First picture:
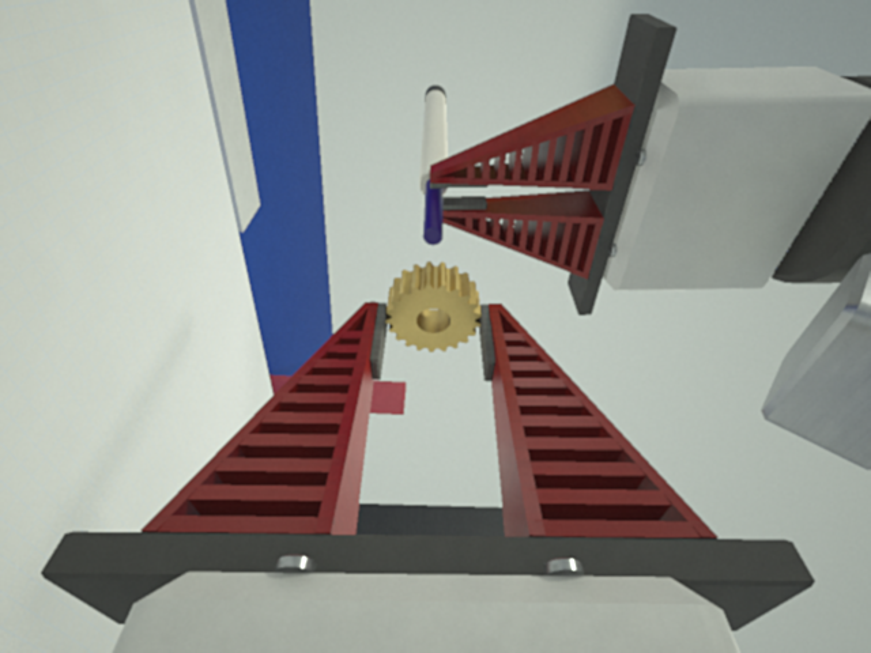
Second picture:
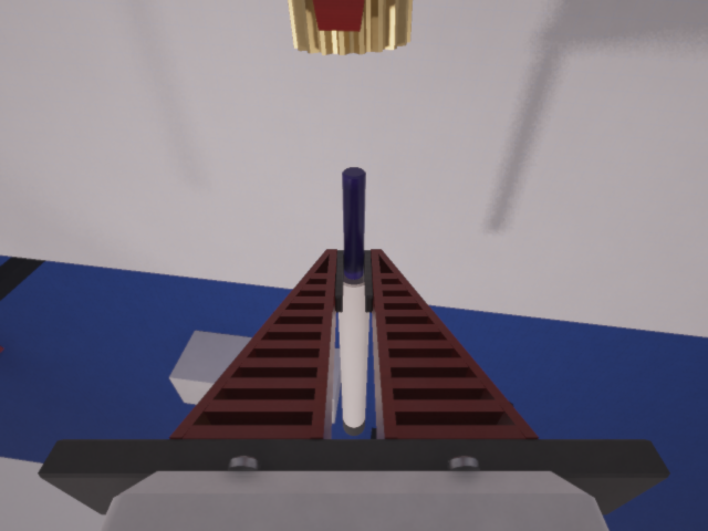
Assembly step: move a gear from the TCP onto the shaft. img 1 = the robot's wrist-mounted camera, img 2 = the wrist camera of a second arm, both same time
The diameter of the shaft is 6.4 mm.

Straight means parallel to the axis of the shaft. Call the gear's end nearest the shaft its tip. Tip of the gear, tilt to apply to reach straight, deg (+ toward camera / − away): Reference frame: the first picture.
-2°
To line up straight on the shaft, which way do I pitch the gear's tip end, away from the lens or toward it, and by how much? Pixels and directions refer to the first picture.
Away from the lens, 2°
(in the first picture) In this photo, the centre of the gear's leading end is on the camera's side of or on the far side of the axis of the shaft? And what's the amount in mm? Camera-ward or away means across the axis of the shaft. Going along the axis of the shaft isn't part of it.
0 mm
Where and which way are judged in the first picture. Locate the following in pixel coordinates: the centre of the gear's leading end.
(433, 297)
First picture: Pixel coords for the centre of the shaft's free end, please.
(433, 237)
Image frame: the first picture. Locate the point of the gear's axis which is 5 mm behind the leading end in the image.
(433, 310)
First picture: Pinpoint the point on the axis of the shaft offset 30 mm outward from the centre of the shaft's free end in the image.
(431, 299)
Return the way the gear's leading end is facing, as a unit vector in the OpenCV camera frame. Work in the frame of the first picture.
[0.01, -0.71, 0.70]
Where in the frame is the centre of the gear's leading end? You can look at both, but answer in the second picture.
(352, 42)
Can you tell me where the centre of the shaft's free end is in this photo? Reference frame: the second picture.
(353, 171)
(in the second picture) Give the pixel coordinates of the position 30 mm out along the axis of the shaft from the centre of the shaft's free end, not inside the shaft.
(353, 35)
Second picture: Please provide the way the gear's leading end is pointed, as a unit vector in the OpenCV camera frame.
[0.04, 0.75, 0.66]
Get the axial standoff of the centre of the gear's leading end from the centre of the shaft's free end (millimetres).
29
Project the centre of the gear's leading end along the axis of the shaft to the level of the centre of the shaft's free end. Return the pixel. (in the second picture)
(352, 172)
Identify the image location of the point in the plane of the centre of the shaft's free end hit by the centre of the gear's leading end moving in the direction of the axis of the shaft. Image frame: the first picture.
(434, 238)
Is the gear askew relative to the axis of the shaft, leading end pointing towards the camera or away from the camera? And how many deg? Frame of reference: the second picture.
0°
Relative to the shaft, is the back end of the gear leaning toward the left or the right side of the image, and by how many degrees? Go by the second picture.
Toward the left side, 2 degrees
